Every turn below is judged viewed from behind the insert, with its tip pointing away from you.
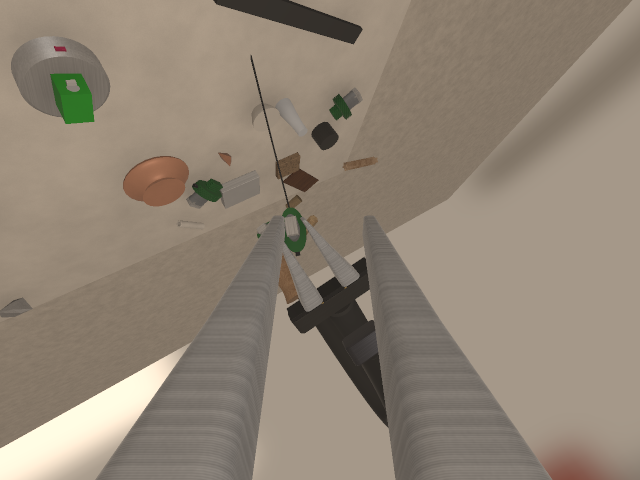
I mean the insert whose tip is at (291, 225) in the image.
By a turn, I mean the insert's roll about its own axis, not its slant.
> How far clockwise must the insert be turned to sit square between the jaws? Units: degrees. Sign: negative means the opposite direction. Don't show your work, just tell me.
23
